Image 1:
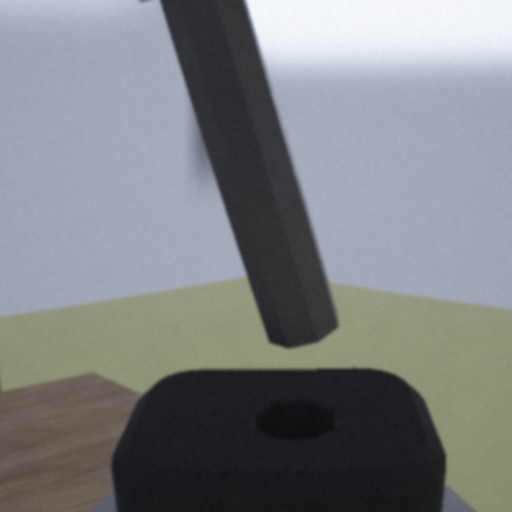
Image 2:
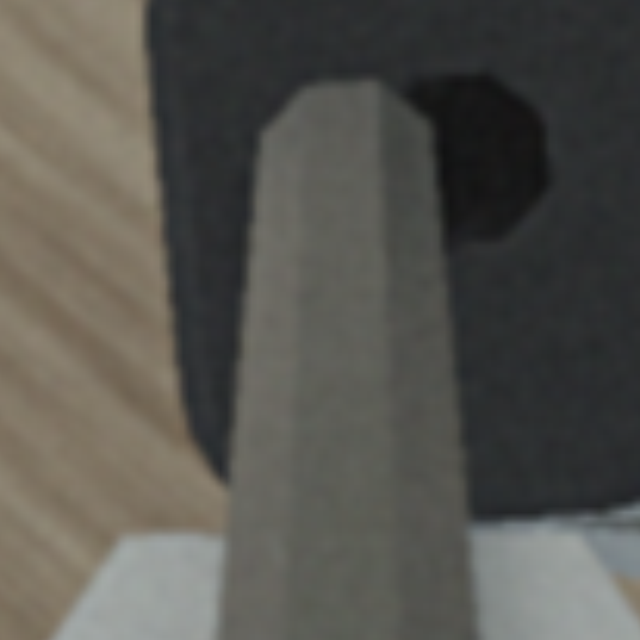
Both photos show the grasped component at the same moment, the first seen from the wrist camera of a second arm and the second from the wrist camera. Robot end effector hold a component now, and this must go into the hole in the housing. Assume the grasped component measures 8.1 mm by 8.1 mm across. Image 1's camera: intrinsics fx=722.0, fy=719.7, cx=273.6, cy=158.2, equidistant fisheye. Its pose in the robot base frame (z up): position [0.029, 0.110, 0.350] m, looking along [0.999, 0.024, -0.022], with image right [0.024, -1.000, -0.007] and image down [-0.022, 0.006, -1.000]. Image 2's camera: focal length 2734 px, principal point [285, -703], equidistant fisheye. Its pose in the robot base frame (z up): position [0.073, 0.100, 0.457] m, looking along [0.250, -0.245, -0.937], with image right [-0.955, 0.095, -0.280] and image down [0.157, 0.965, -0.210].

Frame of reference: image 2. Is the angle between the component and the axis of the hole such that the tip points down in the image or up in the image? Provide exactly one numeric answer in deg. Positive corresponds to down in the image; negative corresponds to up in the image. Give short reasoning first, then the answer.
Tip at [348, 162]
30 mm back along its center line: [349, 420]
If it were straight, that would be at [216, 235]
The difference has a component of 186.7 px down in the image
At about 25.84 px/mm, that's 186.7 / 25.84 = 7.2 mm
Its rear end leans asin(7.2 / 30) = 14° that way, so its tip points up in the image
Answer: -14

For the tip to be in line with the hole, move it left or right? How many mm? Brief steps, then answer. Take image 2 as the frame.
Tip at [348, 162], hole at [461, 160]
Gap along the axis ≈ 9.5 mm
Pushed straight in, it lands at [378, 145]
Its miss has a component of 82.9 px left
Scale that way ≈ 19.35 px/mm
Offset = 82.9 / 19.35 = 4.3 mm
Answer: right, 4.3 mm

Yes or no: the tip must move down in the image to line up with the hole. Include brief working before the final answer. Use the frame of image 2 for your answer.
Tip at [348, 162], hole at [461, 160]
Gap along the axis ≈ 9.5 mm
Pushed straight in, it lands at [378, 145]
Its miss has a component of 14.5 px up in the image
Scale that way ≈ 19.15 px/mm
Offset = 14.5 / 19.15 = 0.8 mm
Answer: yes

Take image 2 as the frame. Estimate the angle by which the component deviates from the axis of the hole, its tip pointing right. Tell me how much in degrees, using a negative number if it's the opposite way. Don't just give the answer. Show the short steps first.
Tip at [348, 162]
30 mm back along its center line: [349, 420]
If it were straight, that would be at [216, 235]
The difference has a component of 126.6 px right
At about 26.33 px/mm, that's 126.6 / 26.33 = 4.8 mm
Its rear end leans asin(4.8 / 30) = 9° that way, so its tip points left
Answer: -9

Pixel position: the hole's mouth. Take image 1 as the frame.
[294, 418]

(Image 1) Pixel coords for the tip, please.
[304, 328]

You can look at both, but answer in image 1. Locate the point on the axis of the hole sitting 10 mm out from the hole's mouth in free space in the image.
[293, 337]

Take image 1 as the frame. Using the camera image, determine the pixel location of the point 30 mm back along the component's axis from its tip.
[226, 74]

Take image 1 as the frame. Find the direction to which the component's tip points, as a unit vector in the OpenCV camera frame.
[0.28, 0.93, 0.24]

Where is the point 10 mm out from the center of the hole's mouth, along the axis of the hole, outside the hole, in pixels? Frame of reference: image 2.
[435, 179]

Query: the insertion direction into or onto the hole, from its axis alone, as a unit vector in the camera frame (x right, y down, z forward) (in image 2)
[0.19, 0.22, 0.96]

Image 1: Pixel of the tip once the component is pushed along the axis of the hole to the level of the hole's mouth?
[304, 402]

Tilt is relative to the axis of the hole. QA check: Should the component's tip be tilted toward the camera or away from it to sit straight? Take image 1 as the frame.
The tip should be tilted 8° toward the camera.

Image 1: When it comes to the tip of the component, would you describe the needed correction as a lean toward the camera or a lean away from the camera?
Toward

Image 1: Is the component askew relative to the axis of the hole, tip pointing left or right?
right
